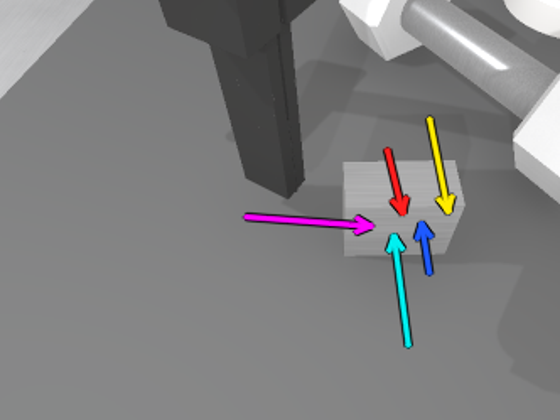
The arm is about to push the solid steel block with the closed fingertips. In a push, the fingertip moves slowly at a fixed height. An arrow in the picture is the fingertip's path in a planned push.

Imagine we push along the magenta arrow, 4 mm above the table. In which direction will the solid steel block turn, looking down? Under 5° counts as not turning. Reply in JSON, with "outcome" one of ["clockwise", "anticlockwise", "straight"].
{"outcome": "straight"}
